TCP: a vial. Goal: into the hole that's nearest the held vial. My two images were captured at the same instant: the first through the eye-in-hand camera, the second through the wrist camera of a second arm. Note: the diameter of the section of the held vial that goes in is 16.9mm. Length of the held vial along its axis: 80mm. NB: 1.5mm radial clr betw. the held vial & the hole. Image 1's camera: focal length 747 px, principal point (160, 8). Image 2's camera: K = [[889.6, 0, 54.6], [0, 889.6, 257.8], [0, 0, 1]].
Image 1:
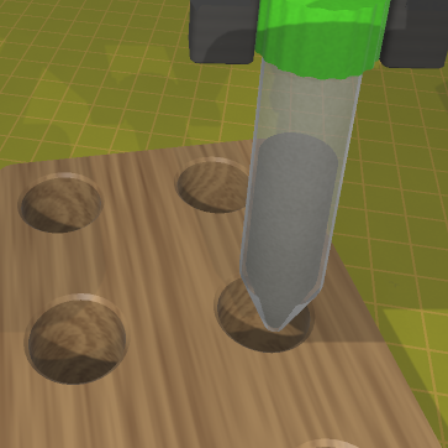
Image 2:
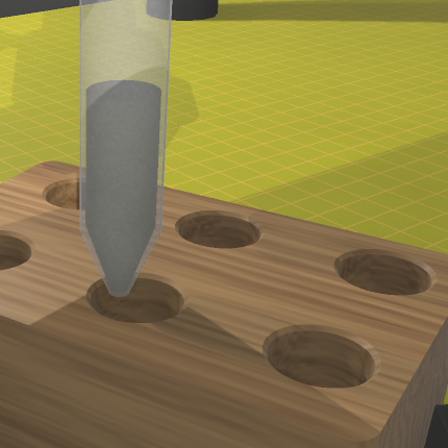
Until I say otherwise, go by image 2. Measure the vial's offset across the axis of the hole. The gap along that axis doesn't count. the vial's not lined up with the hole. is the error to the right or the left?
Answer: to the left
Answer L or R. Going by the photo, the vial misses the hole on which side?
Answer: L
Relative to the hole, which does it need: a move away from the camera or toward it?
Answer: toward
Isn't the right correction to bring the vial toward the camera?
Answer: Yes
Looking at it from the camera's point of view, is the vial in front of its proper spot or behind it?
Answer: behind
